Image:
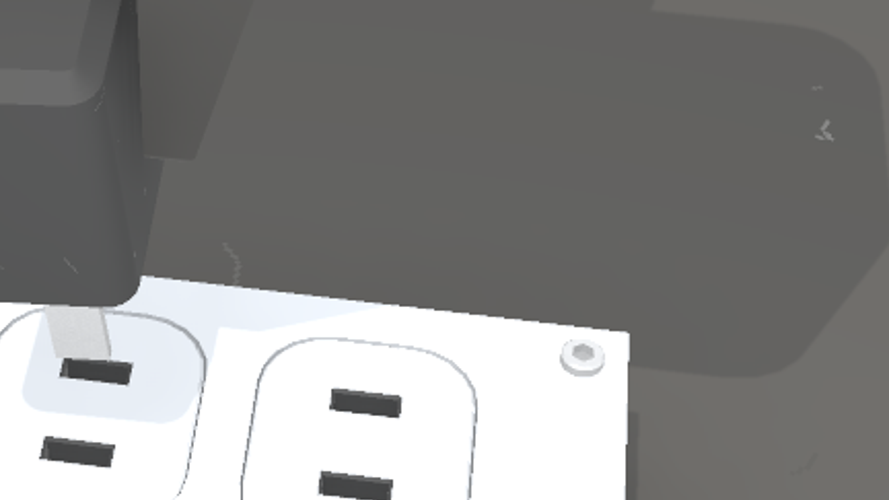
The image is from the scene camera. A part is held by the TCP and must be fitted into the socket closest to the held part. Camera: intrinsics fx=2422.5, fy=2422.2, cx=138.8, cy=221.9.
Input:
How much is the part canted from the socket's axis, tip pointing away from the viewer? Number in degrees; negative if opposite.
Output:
+4

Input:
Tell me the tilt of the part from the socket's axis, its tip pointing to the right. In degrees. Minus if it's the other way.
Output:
+7

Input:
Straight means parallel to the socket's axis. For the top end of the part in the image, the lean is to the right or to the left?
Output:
left

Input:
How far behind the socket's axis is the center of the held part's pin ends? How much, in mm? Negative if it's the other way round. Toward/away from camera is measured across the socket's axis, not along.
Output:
+6.6

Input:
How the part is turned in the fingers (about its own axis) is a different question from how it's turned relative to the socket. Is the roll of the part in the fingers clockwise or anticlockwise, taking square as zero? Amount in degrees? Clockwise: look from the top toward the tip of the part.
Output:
0°

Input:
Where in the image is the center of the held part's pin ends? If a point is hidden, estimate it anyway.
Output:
(93, 312)

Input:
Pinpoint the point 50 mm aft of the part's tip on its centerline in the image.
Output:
(29, 8)

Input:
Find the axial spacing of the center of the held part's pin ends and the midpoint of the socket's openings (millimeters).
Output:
9.9 mm

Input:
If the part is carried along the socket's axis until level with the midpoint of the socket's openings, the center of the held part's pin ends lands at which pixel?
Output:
(94, 368)
